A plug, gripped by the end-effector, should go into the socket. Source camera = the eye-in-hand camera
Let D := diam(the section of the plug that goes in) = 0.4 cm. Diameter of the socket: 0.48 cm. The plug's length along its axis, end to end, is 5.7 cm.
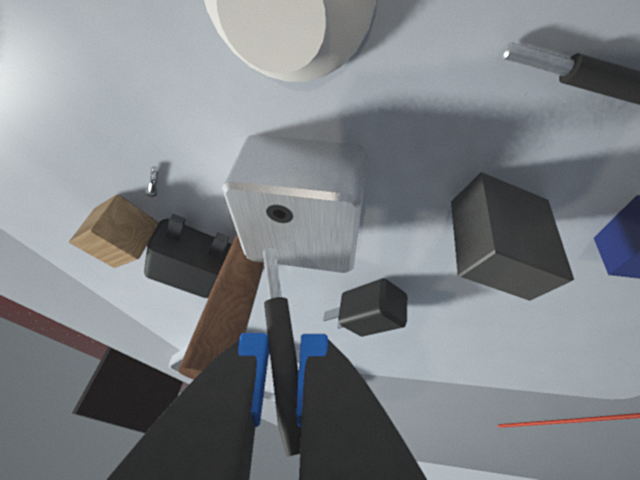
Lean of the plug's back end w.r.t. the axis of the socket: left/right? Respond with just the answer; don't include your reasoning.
Right

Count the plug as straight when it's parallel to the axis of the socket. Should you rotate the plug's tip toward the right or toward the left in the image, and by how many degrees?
Toward the right, 22°
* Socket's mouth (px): (279, 214)
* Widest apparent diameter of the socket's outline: 14 px
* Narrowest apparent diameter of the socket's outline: 9 px
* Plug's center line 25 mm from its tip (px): (279, 324)
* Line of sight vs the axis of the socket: 51°
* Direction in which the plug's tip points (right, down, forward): [-0.19, -0.86, 0.48]
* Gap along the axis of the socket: 14.9 mm
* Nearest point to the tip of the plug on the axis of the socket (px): (268, 248)
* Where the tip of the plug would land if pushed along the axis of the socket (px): (279, 214)
